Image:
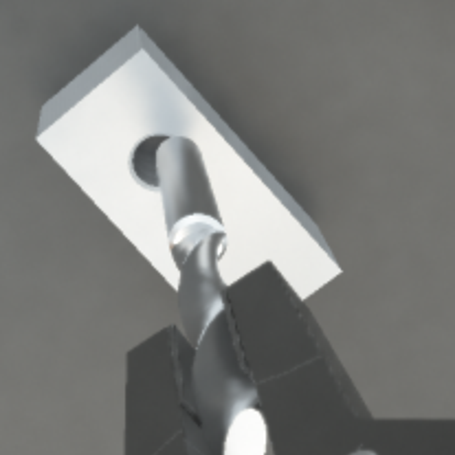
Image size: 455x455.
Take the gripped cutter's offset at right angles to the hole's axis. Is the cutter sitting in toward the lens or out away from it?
in
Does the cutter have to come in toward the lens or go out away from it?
out
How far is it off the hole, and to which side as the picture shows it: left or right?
3.8 mm to the right
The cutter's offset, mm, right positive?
3.8 mm
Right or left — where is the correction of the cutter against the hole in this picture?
Left
